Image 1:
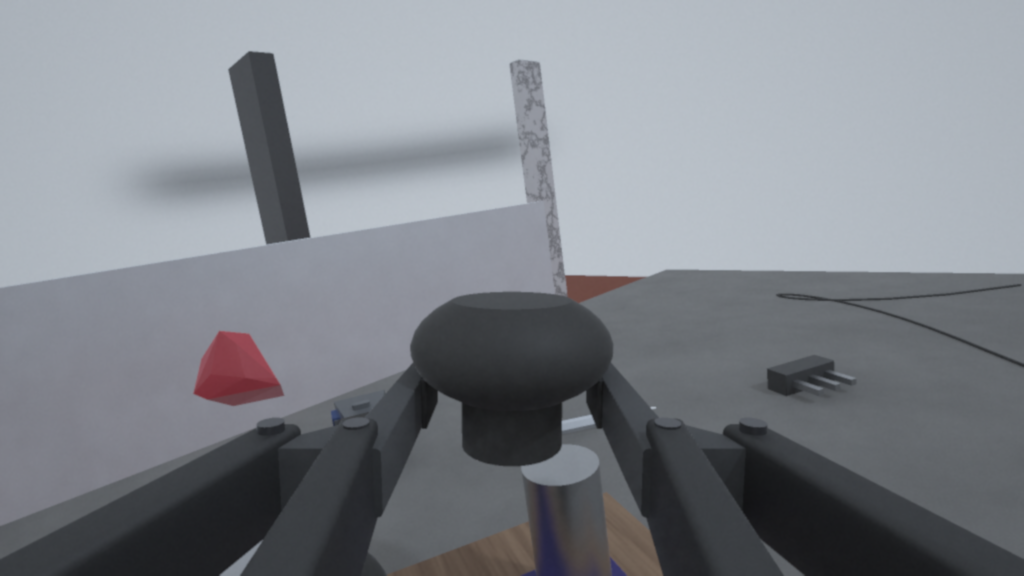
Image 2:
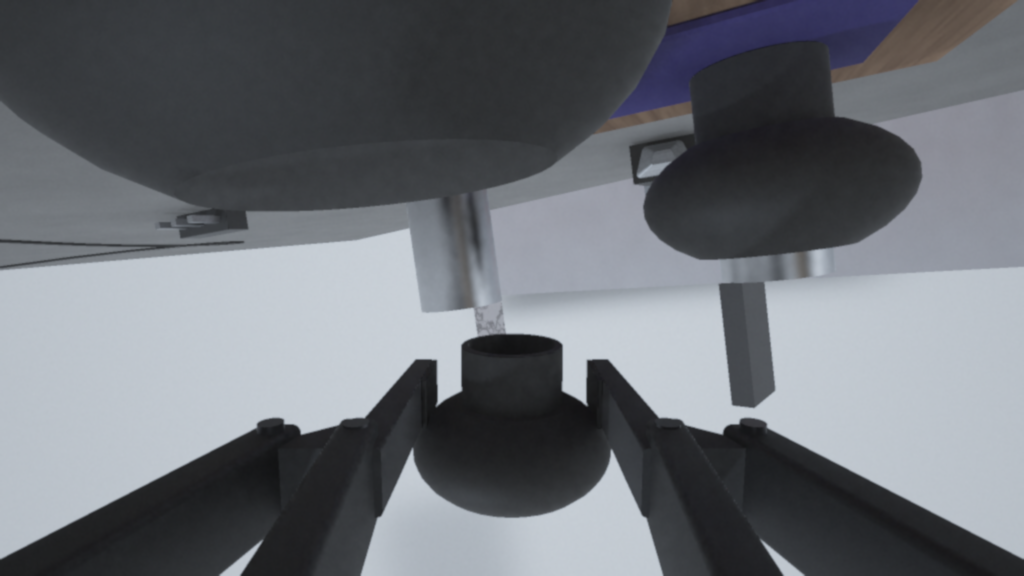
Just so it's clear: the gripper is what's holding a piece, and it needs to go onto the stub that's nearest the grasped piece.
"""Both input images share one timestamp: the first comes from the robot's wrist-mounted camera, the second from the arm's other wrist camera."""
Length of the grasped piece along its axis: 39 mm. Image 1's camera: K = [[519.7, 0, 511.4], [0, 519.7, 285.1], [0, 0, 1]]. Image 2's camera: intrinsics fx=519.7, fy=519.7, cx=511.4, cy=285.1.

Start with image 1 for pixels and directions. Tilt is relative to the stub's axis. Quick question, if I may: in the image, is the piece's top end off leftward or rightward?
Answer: It is off 8° rightward.
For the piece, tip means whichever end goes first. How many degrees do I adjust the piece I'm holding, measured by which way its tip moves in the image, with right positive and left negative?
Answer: 8°
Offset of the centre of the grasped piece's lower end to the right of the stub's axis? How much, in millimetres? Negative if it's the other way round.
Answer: -12.2
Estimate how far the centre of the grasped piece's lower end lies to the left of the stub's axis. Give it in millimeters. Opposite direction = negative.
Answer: 12.2
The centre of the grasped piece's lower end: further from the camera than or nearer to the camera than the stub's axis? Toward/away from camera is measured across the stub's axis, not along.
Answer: nearer
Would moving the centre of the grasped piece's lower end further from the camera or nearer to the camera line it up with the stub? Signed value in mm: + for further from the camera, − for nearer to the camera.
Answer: 6.3
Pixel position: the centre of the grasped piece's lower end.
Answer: [511, 443]
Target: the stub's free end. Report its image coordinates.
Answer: [559, 463]
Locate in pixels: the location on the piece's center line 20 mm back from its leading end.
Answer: [511, 370]
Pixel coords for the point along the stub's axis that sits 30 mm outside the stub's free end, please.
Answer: [546, 361]
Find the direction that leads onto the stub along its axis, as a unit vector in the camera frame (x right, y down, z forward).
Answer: [0.13, 0.98, 0.17]
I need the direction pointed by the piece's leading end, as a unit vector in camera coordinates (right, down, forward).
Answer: [0.00, 0.99, 0.12]
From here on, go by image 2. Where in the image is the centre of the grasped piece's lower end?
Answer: [512, 343]
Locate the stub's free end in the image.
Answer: [462, 305]
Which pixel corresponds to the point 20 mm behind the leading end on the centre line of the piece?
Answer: [512, 418]
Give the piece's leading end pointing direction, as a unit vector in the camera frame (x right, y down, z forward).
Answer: [0.00, -0.99, -0.12]
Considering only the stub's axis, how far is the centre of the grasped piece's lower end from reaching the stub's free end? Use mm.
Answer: 10.9 mm
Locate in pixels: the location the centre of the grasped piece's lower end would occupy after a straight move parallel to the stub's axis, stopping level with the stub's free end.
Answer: [506, 302]
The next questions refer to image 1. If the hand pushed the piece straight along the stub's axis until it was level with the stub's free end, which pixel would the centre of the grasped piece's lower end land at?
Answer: [517, 481]
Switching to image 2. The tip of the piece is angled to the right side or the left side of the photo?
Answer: It is angled to the right side.
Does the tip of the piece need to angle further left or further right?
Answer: Further left
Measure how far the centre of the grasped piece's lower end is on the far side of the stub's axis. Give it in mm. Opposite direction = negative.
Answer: -7.4
